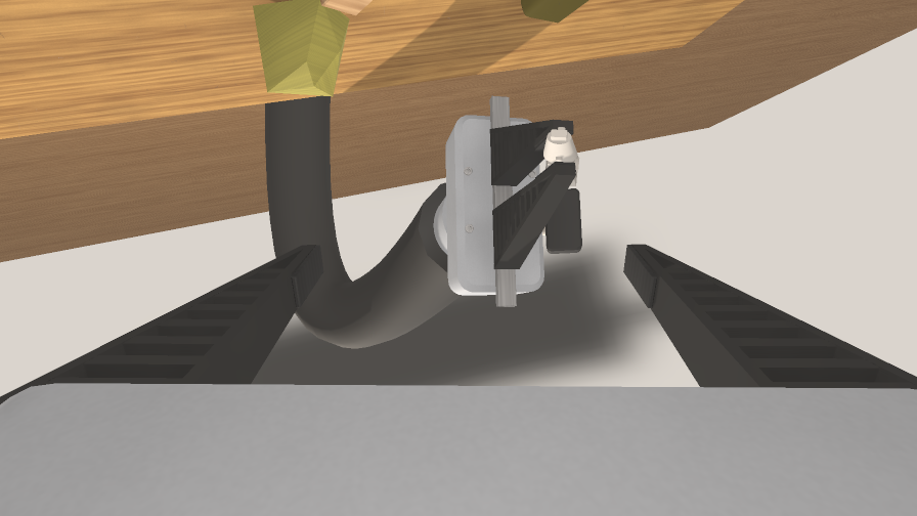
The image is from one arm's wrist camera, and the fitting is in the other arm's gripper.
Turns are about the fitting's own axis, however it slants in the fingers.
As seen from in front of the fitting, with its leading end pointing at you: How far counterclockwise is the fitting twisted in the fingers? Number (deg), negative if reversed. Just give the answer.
-8
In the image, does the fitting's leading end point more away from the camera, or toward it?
toward
